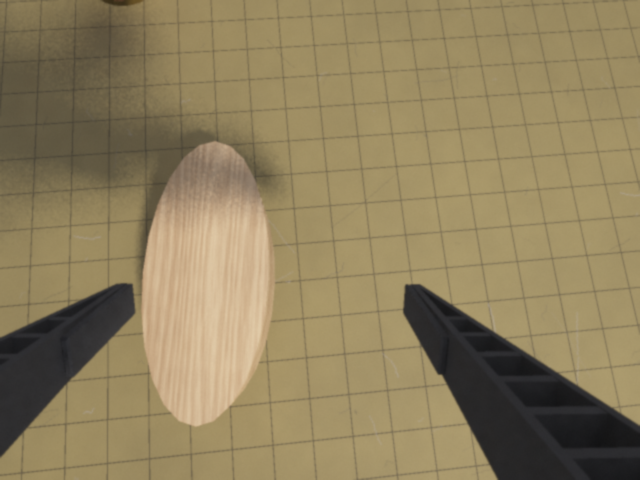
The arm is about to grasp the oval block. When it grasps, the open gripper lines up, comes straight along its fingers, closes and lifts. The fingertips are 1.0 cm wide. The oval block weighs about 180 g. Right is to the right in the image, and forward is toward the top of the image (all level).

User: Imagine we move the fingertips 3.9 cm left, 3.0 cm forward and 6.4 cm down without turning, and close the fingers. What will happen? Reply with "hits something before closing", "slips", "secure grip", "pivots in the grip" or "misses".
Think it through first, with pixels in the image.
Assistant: Open fingertips: [111, 241] and [288, 242]
Their height above the table: 5.4 cm
Way in: clear.
Between the pads: nothing. They close 0.8 cm short of it.
Answer: misses
